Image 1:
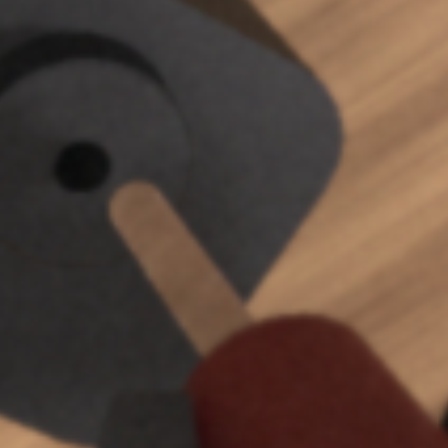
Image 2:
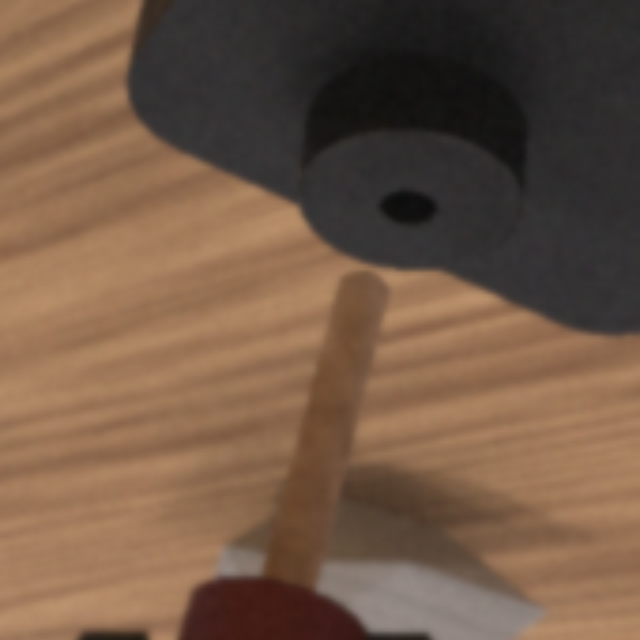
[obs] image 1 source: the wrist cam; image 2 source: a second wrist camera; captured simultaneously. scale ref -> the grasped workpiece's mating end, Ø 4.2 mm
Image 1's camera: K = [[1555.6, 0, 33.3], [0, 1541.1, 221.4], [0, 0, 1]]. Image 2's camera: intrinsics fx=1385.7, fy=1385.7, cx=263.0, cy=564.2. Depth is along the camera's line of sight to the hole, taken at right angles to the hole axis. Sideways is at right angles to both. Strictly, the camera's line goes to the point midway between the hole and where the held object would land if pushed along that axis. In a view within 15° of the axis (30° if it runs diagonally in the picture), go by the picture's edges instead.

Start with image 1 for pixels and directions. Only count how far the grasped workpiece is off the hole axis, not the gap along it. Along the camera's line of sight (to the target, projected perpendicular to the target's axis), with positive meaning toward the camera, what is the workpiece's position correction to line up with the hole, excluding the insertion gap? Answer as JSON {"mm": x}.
{"mm": 1}
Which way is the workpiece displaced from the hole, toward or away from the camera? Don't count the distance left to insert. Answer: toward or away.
away
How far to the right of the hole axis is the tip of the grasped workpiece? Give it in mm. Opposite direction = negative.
3
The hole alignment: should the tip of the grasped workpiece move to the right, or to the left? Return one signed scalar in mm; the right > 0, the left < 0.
-3
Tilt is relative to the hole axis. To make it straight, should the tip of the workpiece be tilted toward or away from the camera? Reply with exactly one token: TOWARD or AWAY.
AWAY
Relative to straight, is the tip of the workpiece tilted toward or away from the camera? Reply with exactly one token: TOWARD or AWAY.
TOWARD
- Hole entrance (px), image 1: [82, 168]
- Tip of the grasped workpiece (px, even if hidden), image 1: [133, 203]
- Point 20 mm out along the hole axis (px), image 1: [126, 277]
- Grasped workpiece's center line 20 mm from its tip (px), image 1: [222, 329]
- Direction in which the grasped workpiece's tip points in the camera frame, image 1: [-0.24, -0.43, 0.87]
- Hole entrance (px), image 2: [408, 209]
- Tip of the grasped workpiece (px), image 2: [365, 281]
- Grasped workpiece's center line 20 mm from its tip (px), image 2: [309, 500]
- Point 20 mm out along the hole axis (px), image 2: [386, 424]
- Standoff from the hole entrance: 7 mm
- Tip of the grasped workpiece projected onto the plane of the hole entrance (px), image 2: [374, 205]
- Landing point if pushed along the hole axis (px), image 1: [116, 167]
